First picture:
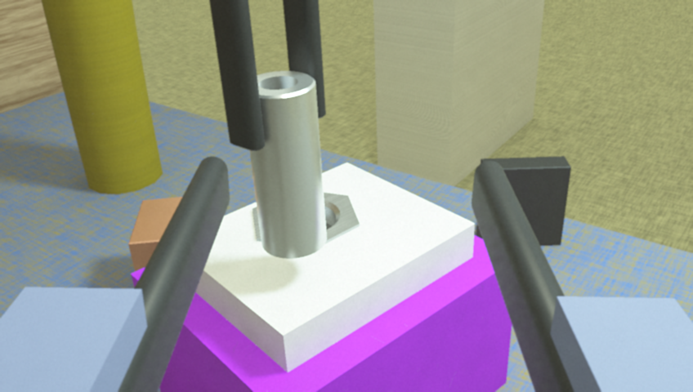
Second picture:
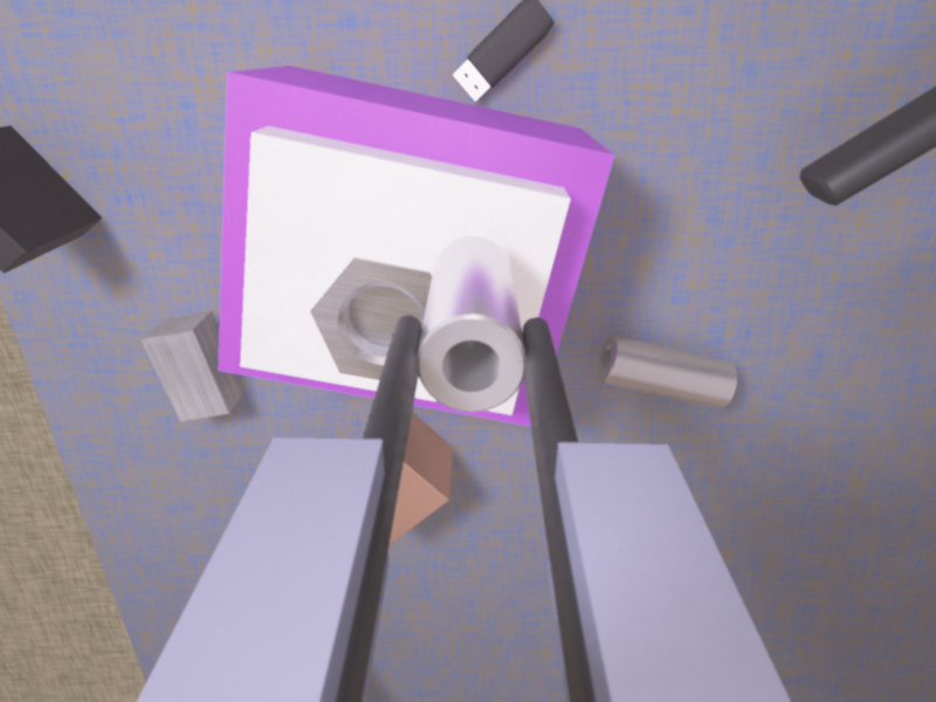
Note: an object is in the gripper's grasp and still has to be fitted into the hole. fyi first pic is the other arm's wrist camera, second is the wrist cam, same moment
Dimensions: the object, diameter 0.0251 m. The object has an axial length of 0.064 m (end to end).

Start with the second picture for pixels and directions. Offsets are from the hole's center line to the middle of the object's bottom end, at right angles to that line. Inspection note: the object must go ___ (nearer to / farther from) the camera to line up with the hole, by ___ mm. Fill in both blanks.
Farther from, 29.7 mm
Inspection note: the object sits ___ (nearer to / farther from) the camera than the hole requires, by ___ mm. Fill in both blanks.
Nearer to, 29.7 mm
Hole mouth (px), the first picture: [304, 215]
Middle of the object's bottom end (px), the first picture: [294, 240]
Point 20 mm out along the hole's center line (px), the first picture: [301, 176]
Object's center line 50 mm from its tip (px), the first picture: [282, 120]
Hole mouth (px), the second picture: [382, 325]
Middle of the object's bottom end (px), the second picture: [473, 274]
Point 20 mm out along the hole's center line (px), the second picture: [374, 349]
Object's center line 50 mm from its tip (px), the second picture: [471, 341]
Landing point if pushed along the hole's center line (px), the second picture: [473, 261]
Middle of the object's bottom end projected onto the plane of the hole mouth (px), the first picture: [297, 268]
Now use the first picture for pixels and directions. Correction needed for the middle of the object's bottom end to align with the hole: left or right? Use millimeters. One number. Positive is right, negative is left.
5.2
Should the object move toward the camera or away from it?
away
